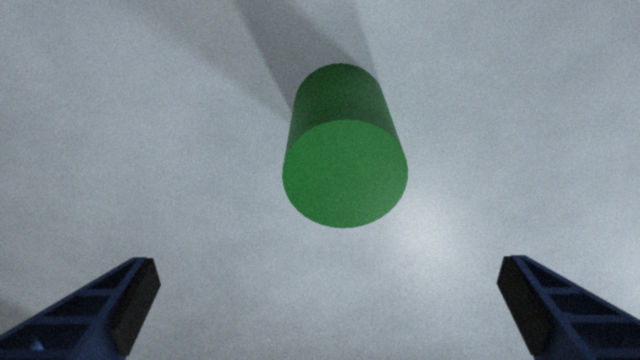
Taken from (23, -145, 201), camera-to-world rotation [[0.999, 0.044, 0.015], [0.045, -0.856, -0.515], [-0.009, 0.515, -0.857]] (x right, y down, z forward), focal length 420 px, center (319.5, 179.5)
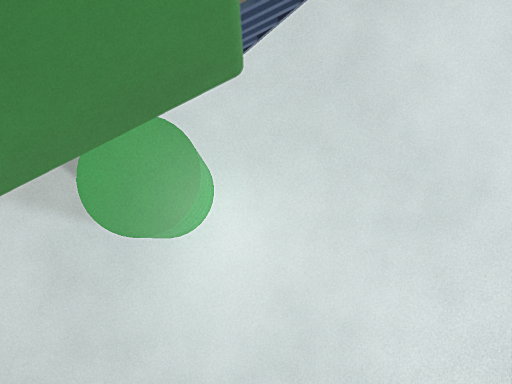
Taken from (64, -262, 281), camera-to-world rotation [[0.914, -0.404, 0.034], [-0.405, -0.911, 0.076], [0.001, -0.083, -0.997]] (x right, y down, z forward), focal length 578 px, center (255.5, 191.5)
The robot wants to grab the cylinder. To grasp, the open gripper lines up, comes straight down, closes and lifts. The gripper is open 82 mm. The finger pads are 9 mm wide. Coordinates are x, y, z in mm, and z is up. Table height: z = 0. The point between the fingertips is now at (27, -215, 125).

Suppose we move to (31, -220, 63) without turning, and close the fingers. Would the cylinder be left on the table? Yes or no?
No
